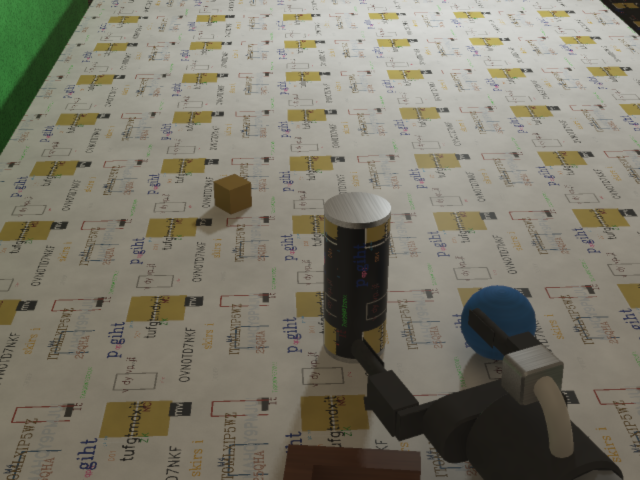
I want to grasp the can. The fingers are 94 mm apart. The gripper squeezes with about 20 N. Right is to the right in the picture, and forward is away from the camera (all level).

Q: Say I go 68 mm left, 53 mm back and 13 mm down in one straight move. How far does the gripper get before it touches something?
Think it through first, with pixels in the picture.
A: Path of the gripper's tip: (416, 330) to (330, 386)
Height above the table: 54 mm to 41 mm
Nothing is in the way.
Answer: All the way
